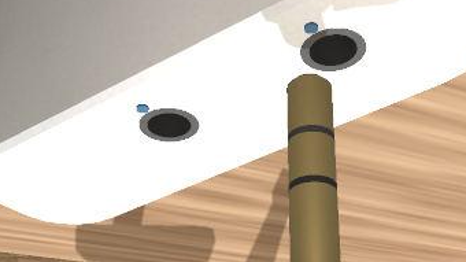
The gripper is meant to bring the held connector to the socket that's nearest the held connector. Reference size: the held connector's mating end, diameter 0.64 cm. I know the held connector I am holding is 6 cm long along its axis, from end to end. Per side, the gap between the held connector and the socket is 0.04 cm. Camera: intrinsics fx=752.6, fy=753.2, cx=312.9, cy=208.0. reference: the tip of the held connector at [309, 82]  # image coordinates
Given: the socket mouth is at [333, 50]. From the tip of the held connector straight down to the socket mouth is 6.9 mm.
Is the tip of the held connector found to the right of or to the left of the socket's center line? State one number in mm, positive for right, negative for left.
-4.0
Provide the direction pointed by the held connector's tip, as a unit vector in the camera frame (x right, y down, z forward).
[-0.03, -0.90, 0.44]
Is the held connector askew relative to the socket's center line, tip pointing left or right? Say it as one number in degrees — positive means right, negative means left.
3.5
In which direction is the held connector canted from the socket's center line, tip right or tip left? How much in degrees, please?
3.5° right
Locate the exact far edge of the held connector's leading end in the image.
[310, 91]
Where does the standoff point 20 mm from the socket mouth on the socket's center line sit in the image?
[348, 166]
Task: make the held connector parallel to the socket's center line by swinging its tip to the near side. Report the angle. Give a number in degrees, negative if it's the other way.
-1.2
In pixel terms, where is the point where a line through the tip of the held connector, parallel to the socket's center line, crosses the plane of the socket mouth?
[304, 44]
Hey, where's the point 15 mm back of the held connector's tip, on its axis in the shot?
[312, 176]
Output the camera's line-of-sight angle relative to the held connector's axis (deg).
54.5
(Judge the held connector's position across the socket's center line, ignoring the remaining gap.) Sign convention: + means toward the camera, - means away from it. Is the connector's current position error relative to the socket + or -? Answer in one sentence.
The error is +.
